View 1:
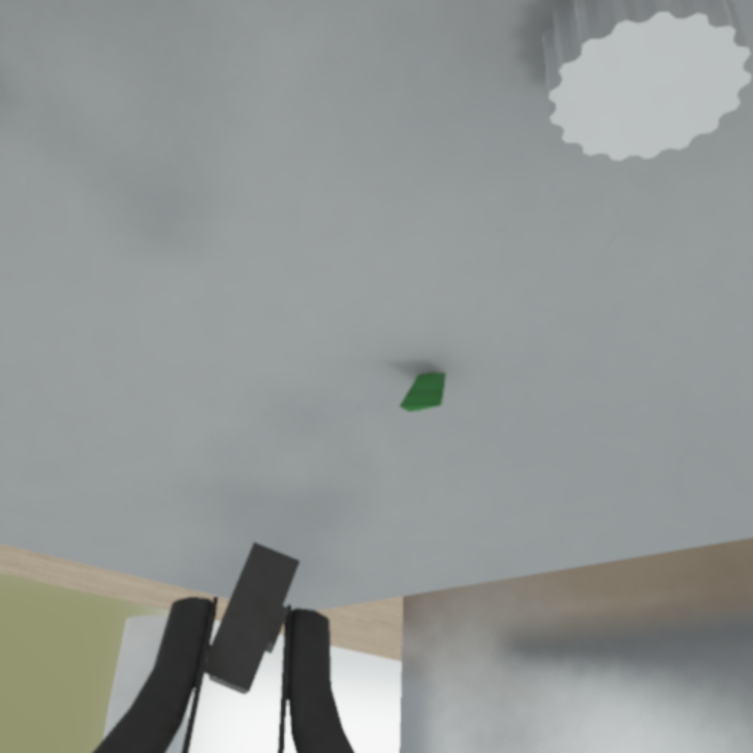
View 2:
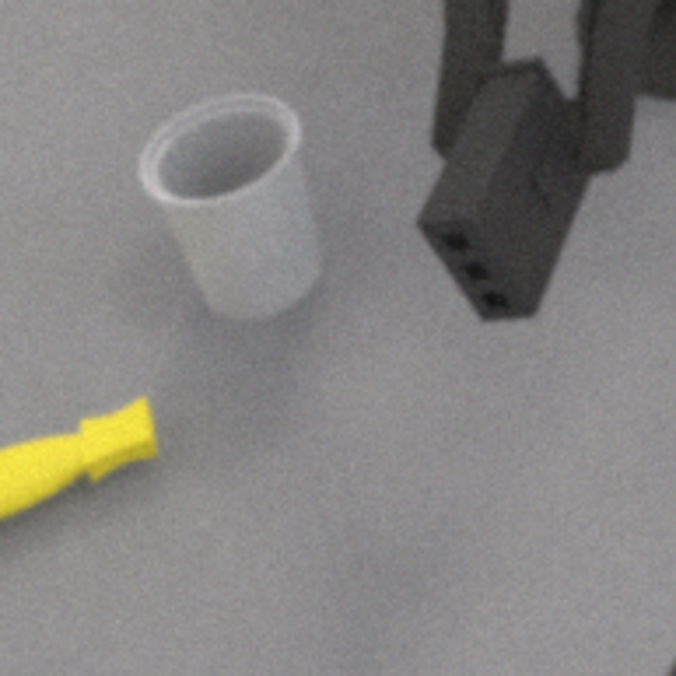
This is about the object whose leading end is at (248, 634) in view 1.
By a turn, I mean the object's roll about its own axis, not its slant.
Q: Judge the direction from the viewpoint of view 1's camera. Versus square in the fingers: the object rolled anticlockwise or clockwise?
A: clockwise
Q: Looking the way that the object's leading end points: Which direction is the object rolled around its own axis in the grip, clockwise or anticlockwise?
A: clockwise
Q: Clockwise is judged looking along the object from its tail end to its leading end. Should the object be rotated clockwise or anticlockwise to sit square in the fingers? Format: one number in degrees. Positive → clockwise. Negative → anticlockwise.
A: -15
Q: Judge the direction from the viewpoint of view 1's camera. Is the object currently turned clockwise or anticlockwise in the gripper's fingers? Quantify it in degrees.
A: 15 degrees clockwise
